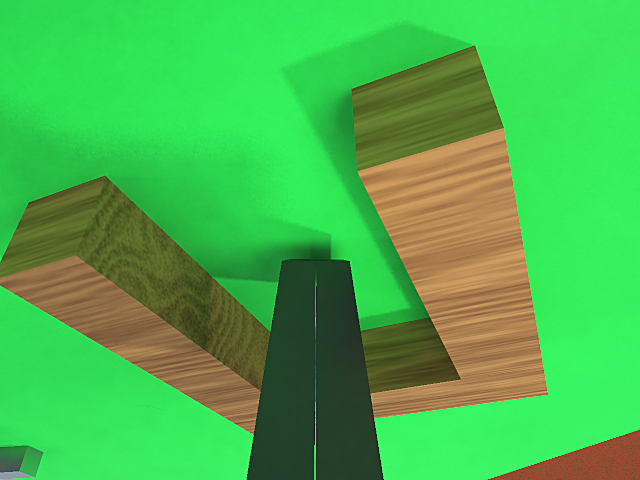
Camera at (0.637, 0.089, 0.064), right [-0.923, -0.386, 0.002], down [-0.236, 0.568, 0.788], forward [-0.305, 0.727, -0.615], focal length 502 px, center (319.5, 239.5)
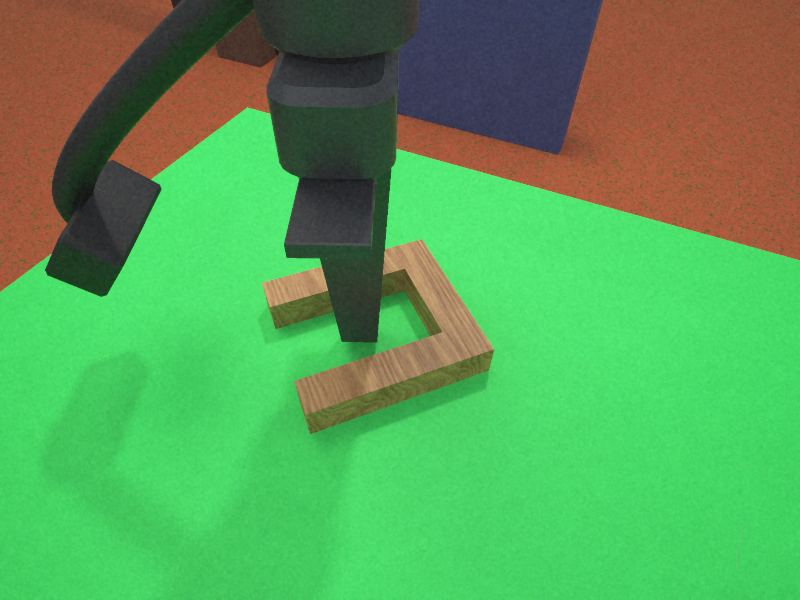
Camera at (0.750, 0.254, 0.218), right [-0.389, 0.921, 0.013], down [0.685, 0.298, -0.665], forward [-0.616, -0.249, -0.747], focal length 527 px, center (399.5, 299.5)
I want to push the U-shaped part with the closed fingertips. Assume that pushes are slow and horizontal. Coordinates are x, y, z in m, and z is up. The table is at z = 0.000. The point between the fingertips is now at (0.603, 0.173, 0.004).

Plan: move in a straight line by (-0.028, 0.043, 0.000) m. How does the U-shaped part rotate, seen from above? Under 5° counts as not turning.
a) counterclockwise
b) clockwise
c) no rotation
c
